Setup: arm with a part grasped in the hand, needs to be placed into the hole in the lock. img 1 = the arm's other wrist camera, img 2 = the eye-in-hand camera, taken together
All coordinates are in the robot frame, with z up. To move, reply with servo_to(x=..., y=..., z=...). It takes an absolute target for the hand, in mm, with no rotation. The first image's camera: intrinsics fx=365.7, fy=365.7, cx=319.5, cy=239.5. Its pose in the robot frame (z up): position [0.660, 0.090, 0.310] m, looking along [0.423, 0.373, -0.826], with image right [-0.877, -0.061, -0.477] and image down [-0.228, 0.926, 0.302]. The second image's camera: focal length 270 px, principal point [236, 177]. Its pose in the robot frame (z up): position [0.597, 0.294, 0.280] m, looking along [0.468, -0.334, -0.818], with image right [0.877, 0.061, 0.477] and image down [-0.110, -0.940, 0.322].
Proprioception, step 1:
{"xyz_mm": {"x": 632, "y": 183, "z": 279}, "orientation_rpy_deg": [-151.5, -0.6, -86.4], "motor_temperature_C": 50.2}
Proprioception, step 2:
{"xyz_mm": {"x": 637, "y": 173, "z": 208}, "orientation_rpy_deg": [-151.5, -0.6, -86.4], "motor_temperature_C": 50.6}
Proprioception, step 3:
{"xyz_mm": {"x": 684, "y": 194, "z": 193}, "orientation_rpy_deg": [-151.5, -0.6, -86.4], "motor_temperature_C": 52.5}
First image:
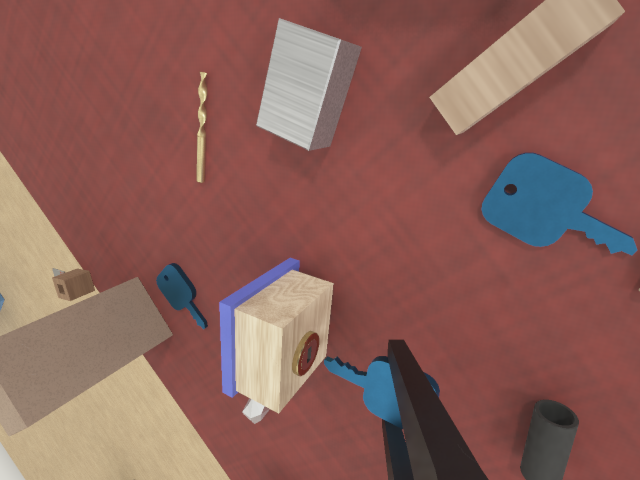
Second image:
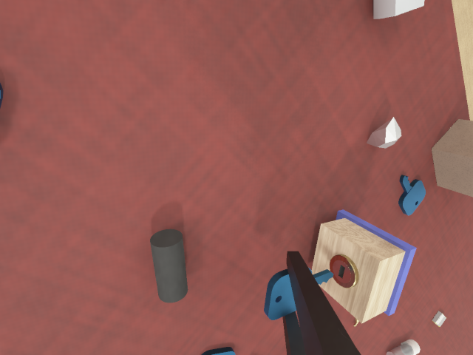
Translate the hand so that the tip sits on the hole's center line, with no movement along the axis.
servo_to(x=684, y=194, z=194)

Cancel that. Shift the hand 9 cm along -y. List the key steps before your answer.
Now at {"x": 684, "y": 194, "z": 193}
Move by {"x": 0, "y": -90, "z": 0}
x: 684 + 0 = 684
y: 194 - 90 = 104
z: 193 + 0 = 193
Answer: servo_to(x=684, y=104, z=193)
